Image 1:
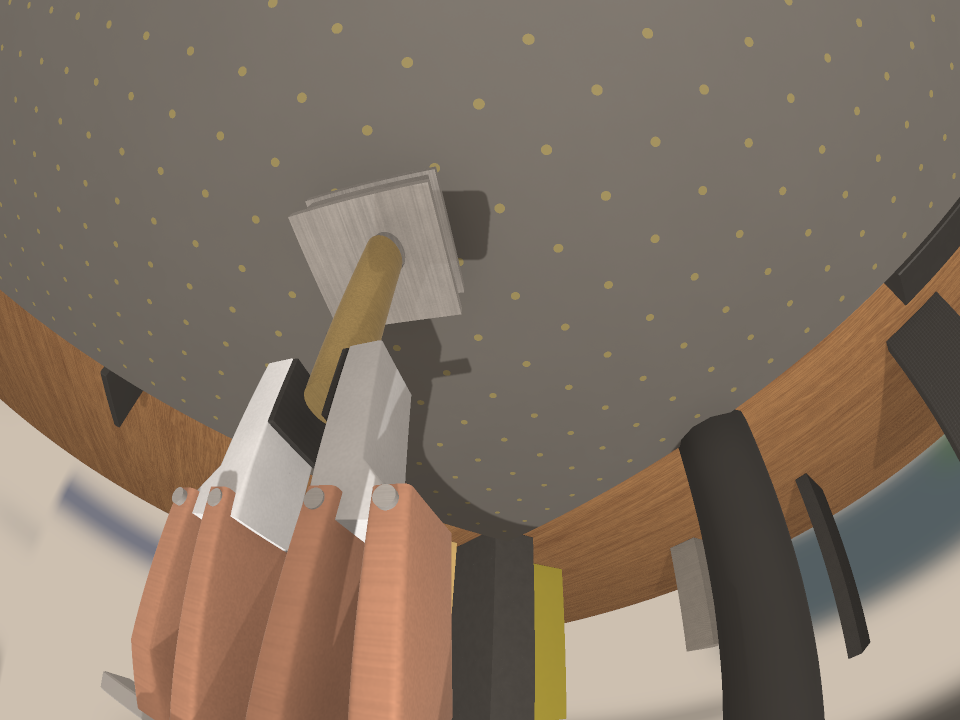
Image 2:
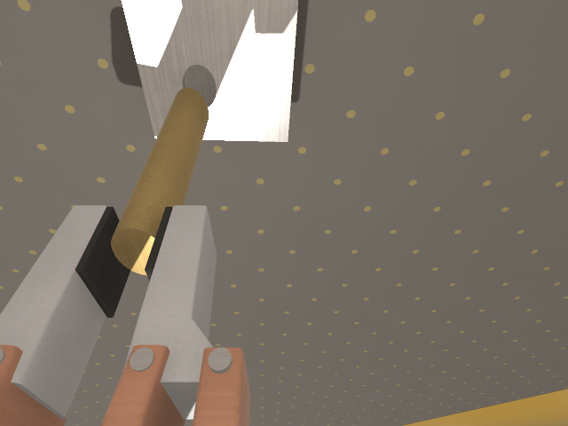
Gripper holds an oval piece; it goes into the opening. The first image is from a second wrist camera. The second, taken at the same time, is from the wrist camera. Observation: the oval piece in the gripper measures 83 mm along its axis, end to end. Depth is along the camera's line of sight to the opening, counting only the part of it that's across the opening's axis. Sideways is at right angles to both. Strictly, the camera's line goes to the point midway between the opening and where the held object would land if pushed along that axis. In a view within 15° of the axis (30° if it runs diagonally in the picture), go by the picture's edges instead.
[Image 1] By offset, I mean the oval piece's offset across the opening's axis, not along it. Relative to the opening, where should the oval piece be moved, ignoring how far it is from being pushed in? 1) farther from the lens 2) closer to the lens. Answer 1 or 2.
1

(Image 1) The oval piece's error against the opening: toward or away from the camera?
Toward

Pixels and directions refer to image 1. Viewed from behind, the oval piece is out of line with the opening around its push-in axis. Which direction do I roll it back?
Clockwise

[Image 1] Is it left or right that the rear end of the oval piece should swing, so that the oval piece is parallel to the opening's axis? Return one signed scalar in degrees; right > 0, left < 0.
-3

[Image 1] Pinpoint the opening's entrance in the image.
(388,252)

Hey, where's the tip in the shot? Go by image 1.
(384,256)

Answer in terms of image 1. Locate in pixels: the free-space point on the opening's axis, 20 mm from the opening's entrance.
(378,274)

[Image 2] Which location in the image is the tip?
(191,110)

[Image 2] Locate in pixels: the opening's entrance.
(199,87)

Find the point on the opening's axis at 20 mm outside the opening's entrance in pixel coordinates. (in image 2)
(193,110)

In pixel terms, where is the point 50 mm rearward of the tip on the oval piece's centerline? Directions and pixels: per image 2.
(166,180)

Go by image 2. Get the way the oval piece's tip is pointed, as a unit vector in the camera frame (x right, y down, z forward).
[0.00, -0.70, 0.71]

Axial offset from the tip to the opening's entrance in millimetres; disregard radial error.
12.9 mm

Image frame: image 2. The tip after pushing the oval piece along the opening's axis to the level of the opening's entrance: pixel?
(195,95)

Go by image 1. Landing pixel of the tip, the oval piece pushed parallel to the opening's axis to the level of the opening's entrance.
(390,243)

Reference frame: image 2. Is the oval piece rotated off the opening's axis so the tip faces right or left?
Right

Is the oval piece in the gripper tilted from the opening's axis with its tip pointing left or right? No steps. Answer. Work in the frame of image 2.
Right

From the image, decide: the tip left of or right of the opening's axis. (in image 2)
Left

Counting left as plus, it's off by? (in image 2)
0.9 mm
